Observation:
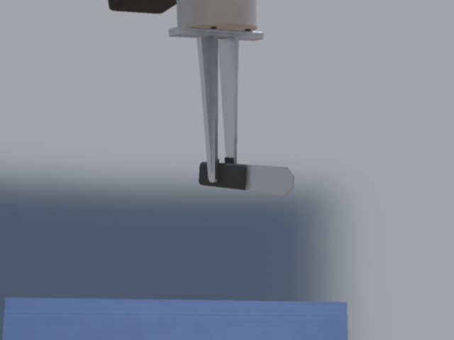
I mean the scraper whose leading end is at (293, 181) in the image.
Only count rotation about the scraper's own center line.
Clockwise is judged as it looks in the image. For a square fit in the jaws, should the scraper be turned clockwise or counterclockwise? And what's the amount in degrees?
Counterclockwise, 7 degrees
